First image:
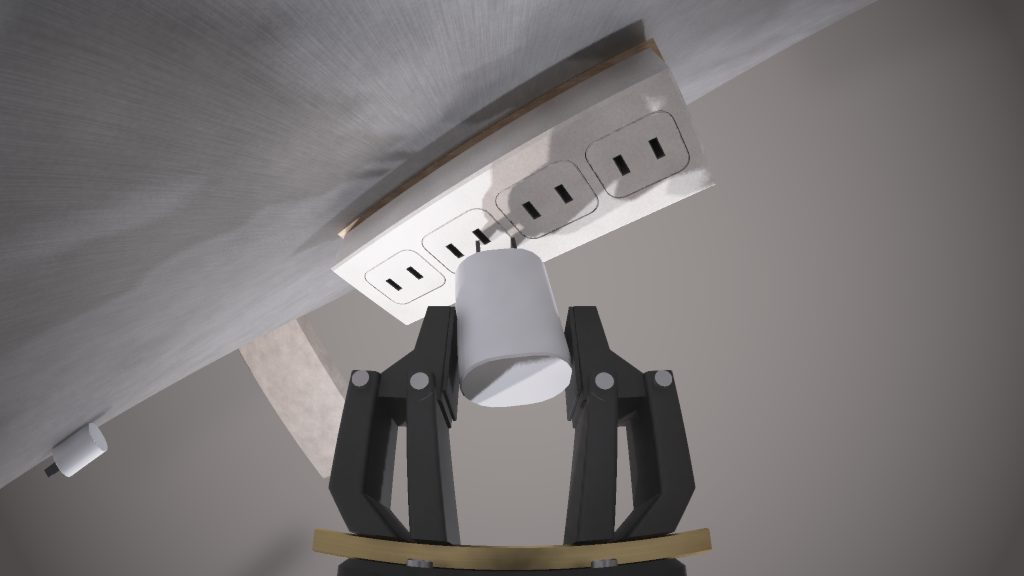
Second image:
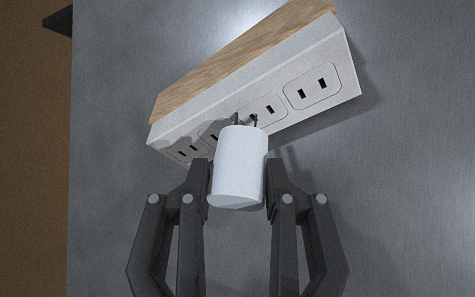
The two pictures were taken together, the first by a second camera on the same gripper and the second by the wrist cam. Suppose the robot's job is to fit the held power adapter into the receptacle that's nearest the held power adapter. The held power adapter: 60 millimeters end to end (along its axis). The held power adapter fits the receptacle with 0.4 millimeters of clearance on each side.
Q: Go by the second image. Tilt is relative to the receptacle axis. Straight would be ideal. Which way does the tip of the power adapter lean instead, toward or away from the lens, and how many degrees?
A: Toward the lens, 4.6°

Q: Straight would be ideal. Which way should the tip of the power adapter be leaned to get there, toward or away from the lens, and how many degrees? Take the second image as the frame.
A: Away from the lens, 4.6°

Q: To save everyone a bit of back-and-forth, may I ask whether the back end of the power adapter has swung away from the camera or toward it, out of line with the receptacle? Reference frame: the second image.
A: Away

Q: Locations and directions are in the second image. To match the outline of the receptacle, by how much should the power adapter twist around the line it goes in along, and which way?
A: Anticlockwise, 34.6°.

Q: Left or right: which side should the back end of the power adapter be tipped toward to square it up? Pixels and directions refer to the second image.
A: Right

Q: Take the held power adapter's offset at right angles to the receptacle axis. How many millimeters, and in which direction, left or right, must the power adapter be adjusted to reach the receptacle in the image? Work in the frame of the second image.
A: 10 mm, right
